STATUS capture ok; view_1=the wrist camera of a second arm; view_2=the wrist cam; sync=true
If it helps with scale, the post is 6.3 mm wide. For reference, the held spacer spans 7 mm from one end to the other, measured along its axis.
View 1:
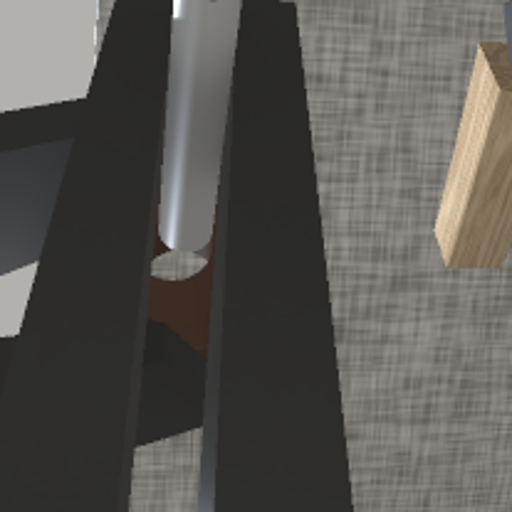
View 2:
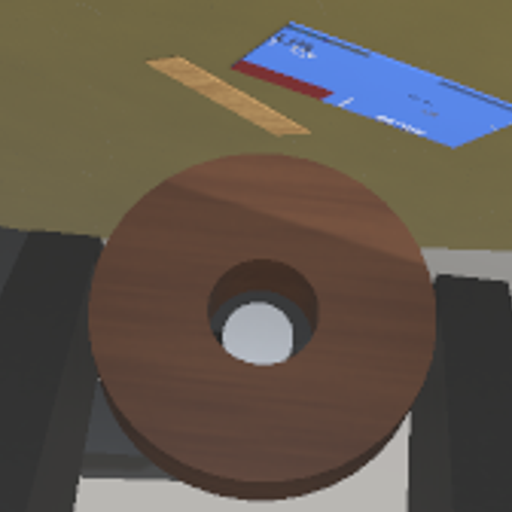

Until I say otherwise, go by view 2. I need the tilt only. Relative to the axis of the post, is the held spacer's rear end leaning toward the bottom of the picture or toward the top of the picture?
Up

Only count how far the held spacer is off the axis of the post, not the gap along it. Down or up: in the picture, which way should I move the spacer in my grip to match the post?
up

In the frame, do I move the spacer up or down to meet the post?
up
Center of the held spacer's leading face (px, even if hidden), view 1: (174, 248)
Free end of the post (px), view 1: (185, 230)
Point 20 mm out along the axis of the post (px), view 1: (177, 315)
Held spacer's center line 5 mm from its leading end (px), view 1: (177, 270)
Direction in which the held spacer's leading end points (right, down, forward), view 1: [-0.02, -0.69, -0.73]
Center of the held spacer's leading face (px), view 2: (259, 339)
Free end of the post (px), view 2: (258, 337)
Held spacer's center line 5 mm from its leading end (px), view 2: (262, 320)
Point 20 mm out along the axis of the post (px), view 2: (264, 281)
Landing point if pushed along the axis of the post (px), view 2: (258, 349)
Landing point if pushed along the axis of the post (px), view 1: (175, 228)

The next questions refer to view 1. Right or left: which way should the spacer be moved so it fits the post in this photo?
right

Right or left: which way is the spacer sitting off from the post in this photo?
left
